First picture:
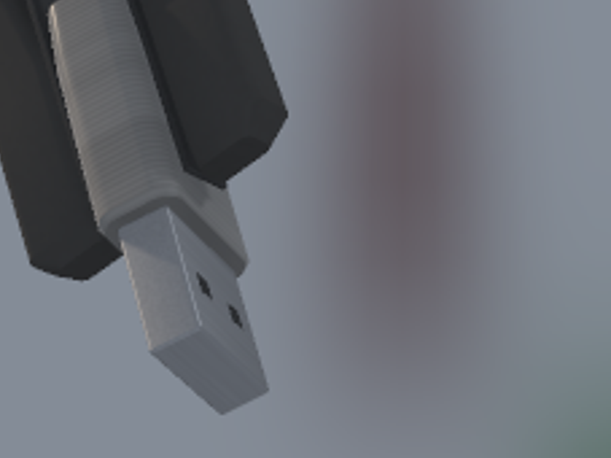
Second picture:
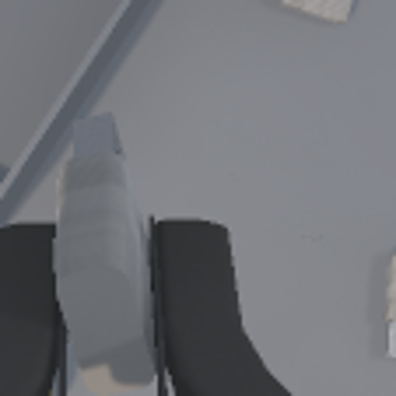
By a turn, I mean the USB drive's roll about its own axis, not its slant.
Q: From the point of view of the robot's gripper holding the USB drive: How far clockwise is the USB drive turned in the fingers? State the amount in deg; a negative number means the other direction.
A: -13.2
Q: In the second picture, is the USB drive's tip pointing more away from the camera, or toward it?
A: Away
